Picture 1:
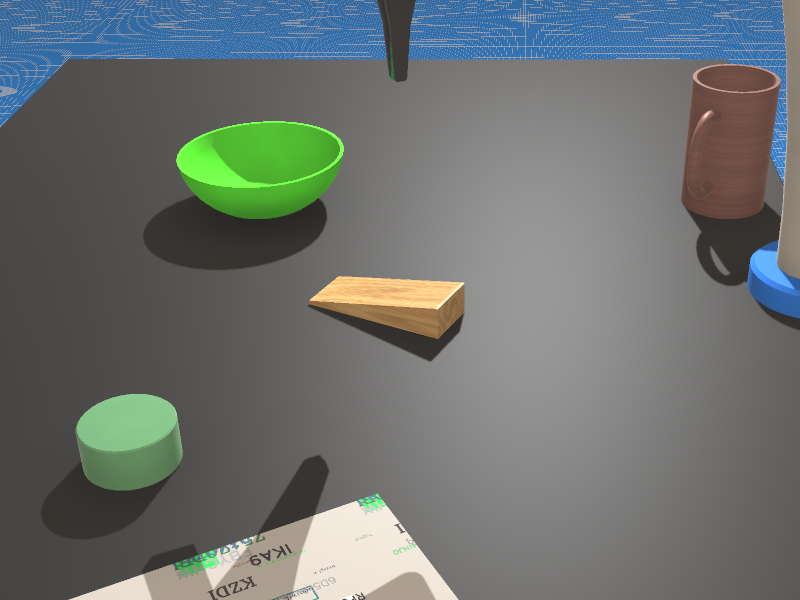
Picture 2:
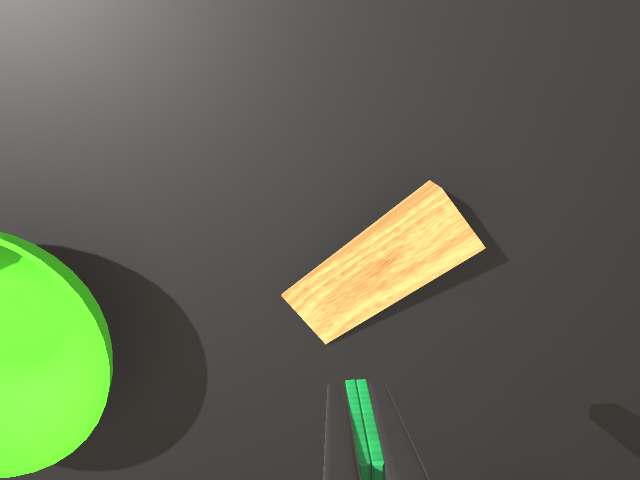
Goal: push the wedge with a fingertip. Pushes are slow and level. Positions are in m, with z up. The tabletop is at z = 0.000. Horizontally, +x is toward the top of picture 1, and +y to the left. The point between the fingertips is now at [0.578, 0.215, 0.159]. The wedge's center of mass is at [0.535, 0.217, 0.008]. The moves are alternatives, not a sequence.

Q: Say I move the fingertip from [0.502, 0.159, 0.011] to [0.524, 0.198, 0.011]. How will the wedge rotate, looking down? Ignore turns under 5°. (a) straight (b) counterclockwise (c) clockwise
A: a

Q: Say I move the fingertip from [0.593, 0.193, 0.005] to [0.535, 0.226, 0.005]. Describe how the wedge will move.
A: It slides, and turns counterclockwise by about 25° (seen from above).

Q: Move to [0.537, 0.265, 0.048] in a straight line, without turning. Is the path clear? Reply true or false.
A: true

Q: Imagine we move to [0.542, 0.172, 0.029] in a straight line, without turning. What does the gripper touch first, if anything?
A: Nothing

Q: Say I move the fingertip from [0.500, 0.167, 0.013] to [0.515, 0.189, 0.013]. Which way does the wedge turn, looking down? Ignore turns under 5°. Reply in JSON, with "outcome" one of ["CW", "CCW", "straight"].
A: {"outcome": "straight"}
